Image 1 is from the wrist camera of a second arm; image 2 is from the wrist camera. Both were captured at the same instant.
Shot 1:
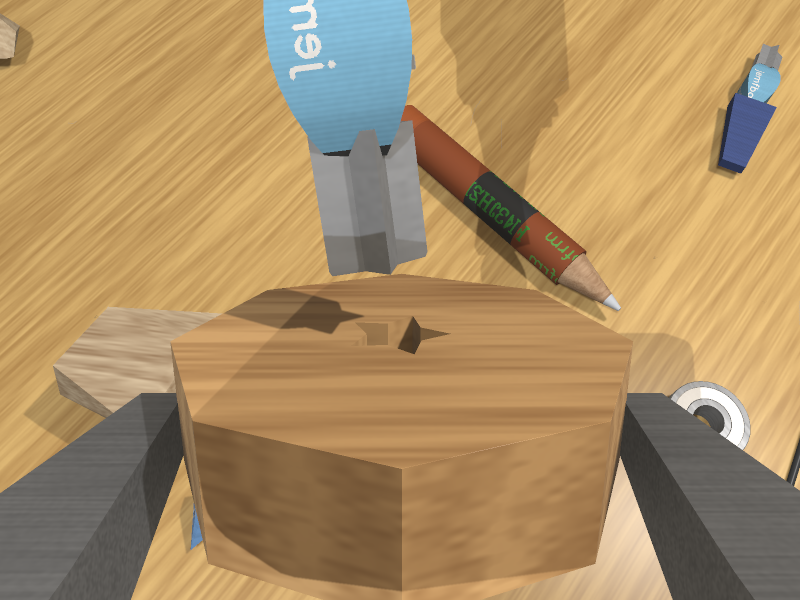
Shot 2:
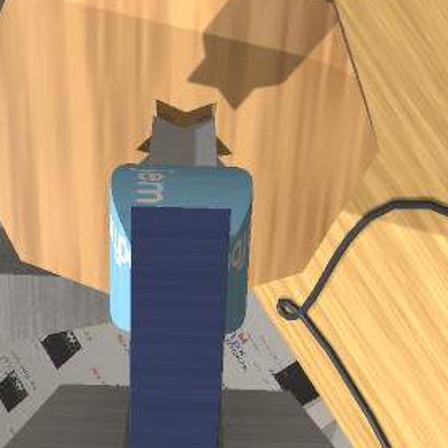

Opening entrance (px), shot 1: [396, 333]
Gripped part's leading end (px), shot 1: [375, 262]
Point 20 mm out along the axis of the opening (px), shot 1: [396, 167]
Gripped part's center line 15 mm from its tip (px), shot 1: [356, 131]
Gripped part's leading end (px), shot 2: [182, 154]
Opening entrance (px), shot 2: [184, 137]
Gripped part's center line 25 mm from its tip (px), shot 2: [180, 244]
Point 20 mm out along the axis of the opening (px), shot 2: [181, 220]
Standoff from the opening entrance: 8.9 mm
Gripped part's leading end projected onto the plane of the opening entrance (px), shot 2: [184, 120]
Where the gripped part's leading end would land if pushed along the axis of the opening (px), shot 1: [376, 334]

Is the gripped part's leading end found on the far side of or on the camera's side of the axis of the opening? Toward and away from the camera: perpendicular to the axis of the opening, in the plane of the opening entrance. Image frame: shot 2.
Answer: Camera's side

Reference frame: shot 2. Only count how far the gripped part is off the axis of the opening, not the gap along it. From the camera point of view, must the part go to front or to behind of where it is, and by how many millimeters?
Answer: To behind, 2.5 mm

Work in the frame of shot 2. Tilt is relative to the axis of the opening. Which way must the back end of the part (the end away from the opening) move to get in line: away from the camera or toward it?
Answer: Away from the camera
